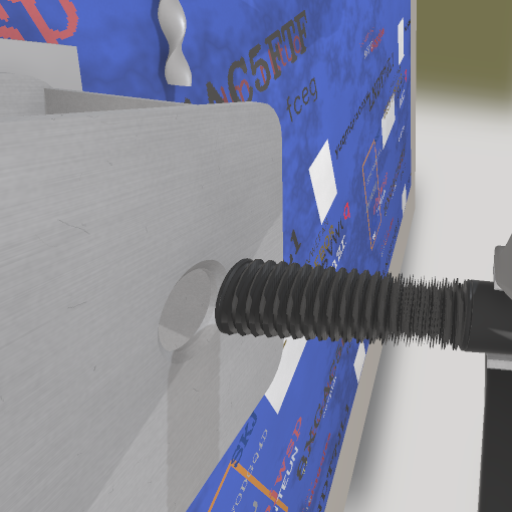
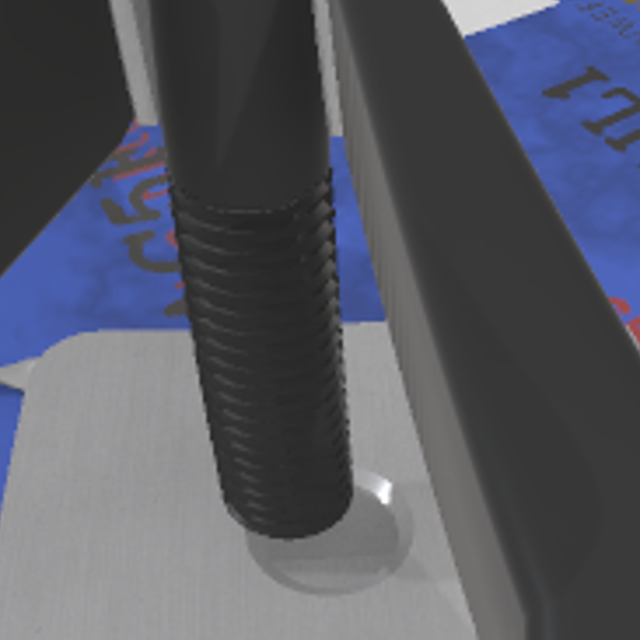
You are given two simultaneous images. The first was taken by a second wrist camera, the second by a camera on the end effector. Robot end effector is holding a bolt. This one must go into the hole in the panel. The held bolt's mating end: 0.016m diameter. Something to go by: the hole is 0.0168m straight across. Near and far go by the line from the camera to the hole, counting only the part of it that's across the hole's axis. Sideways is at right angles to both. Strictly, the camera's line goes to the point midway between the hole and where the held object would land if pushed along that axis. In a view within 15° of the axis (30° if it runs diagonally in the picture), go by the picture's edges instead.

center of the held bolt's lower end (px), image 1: [235, 294]
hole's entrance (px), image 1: [197, 309]
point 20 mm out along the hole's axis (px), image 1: [293, 317]
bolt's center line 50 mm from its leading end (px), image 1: [467, 314]
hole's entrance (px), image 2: [329, 527]
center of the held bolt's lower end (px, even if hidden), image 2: [288, 492]
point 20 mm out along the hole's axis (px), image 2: [311, 433]
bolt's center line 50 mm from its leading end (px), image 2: [248, 158]
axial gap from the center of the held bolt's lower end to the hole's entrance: 0.76 cm
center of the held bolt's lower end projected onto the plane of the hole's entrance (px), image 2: [296, 526]
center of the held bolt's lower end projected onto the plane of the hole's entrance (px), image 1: [198, 291]
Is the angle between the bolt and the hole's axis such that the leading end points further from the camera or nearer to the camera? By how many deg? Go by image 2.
nearer, 3 deg
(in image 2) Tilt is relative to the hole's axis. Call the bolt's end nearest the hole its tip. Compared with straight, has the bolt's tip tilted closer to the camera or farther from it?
Closer to the camera.
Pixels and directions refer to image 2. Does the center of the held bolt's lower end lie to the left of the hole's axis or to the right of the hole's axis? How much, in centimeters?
left, 0.40 cm
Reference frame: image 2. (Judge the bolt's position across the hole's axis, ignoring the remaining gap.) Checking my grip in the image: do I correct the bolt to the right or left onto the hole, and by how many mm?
Right, 4.0 mm
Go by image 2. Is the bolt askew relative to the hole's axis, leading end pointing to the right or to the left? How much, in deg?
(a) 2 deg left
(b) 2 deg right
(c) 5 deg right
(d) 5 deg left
a
